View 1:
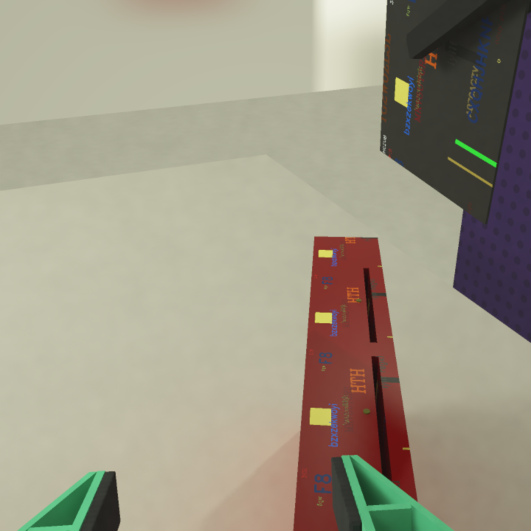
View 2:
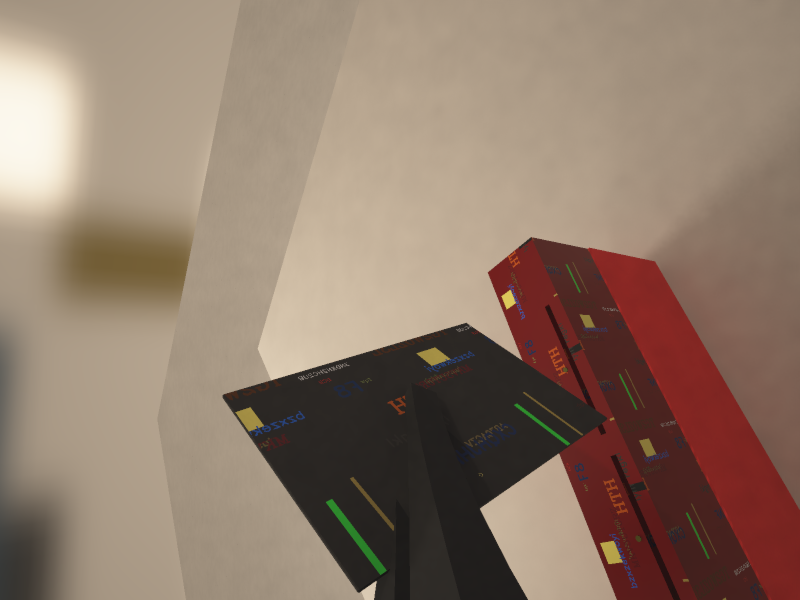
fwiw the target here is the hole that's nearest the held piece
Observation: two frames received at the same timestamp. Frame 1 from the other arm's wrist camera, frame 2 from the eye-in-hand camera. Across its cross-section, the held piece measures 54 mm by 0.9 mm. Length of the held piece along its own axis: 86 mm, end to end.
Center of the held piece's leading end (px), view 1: (428, 184)
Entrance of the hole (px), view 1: (369, 301)
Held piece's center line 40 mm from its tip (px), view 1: (441, 67)
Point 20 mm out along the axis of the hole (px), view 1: (372, 254)
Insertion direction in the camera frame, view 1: [0.02, 0.89, 0.45]
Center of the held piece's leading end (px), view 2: (528, 365)
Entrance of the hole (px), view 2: (573, 365)
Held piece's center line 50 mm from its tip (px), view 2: (412, 417)
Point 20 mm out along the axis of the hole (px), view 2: (541, 367)
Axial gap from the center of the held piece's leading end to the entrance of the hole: 0.0490 m
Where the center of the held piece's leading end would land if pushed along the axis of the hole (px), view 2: (614, 362)
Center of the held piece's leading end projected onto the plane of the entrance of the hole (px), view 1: (415, 310)
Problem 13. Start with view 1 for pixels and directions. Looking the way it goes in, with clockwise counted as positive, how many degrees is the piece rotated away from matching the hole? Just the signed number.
-32
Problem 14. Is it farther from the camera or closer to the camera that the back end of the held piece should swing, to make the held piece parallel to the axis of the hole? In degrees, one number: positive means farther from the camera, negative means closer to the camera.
+14
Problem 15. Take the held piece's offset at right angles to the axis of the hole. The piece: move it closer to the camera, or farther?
Farther
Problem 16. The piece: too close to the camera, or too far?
Too close
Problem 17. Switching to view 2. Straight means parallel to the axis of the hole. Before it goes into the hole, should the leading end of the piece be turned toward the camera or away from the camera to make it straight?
toward
